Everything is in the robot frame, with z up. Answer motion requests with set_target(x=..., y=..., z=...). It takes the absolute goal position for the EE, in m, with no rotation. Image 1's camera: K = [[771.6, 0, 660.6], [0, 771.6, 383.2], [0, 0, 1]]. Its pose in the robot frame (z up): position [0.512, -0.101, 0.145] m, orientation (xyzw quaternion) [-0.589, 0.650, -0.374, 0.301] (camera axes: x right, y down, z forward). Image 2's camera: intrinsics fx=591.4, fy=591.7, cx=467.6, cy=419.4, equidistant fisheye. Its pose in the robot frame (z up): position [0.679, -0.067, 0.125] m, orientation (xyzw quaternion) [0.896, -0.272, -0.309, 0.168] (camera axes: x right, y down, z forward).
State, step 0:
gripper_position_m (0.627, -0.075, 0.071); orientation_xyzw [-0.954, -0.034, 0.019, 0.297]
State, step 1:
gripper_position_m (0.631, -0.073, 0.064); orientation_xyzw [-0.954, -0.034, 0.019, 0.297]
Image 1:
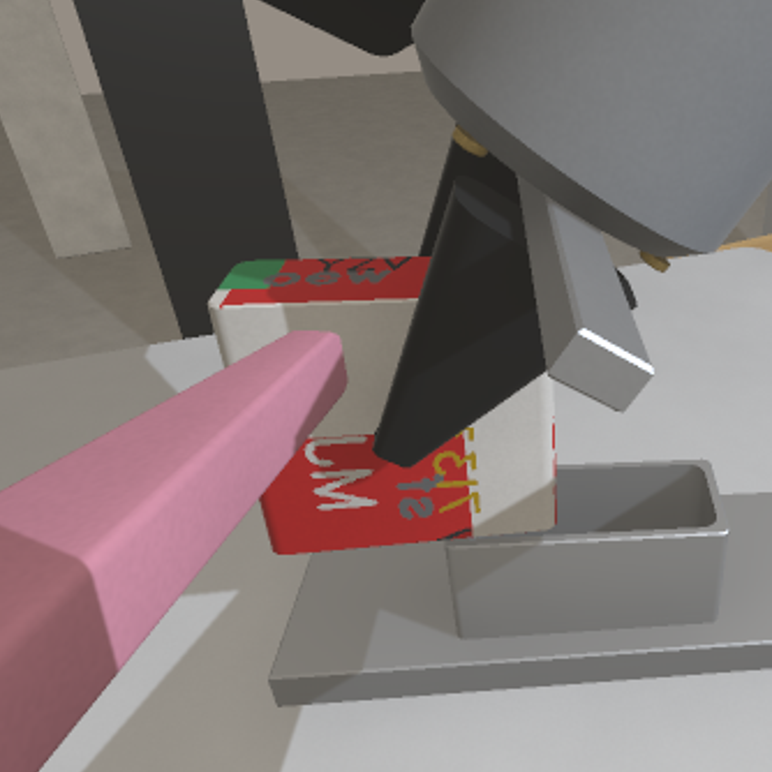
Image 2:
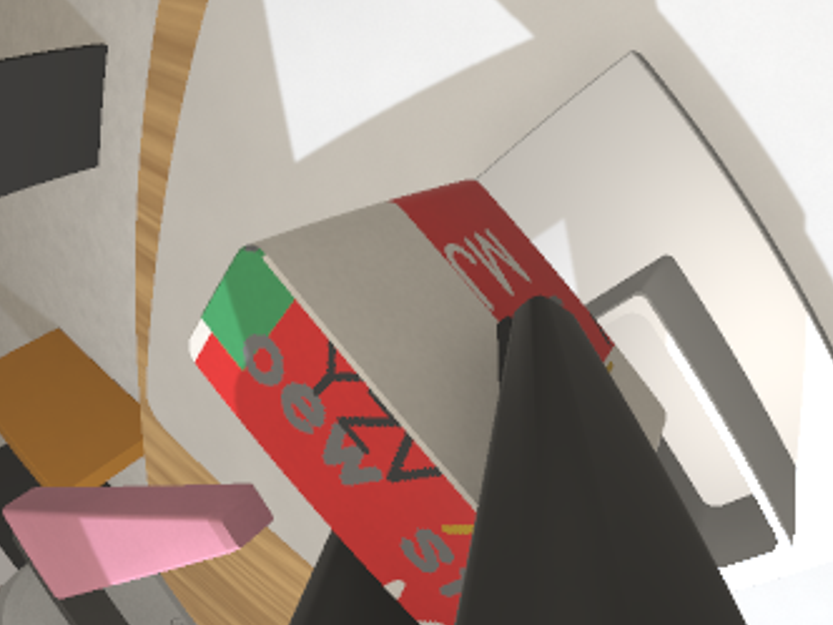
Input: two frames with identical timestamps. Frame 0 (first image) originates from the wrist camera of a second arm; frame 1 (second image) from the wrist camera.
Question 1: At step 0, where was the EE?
(0.627, -0.075, 0.071)
